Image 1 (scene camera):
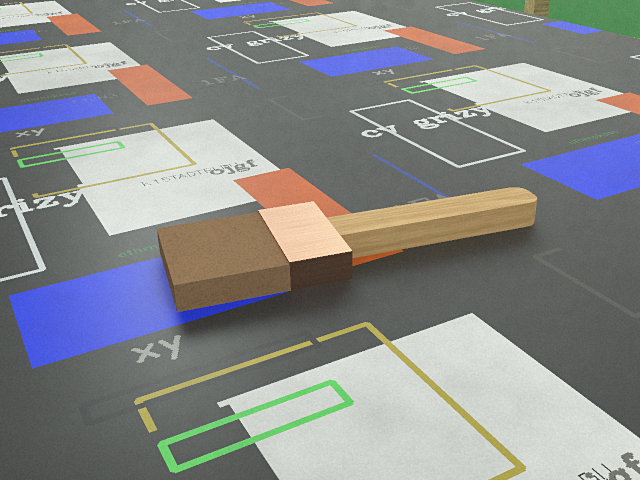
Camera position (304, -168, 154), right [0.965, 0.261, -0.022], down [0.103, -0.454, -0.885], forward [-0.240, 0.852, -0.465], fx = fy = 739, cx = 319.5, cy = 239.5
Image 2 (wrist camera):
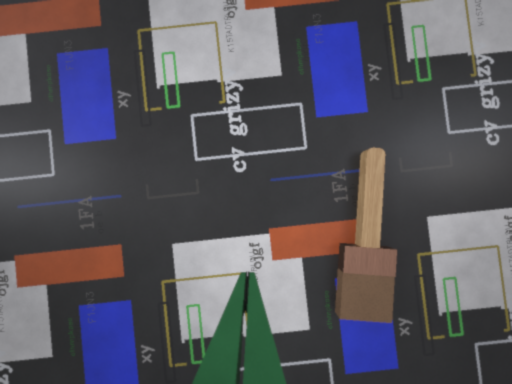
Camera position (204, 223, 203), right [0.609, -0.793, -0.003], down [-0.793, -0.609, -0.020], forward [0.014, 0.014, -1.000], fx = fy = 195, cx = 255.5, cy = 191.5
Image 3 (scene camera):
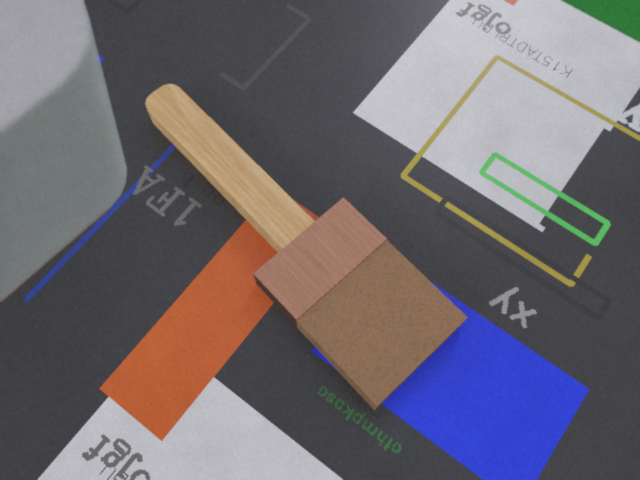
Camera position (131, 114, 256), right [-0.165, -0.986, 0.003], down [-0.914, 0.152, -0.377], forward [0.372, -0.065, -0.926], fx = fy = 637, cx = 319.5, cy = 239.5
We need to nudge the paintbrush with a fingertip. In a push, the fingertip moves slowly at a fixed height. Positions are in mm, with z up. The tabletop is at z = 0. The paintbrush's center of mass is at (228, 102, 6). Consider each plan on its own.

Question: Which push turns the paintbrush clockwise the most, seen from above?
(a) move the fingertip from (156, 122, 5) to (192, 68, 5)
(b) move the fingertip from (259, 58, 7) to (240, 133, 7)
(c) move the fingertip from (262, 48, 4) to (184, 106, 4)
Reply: (c)

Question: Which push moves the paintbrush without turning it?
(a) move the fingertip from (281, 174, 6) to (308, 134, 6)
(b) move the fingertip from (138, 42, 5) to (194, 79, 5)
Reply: (b)

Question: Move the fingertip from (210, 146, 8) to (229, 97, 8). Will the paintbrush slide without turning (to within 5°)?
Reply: No.

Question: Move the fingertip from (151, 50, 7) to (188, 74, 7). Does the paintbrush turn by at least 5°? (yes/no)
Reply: no

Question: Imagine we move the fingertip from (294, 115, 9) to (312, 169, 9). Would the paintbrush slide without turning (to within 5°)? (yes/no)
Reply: no

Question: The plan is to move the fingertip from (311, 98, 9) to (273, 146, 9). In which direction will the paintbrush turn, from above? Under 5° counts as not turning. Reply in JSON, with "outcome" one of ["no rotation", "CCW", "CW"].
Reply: {"outcome": "CCW"}

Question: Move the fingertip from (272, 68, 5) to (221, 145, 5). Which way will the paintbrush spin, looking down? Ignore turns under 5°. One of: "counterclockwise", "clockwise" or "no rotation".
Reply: counterclockwise
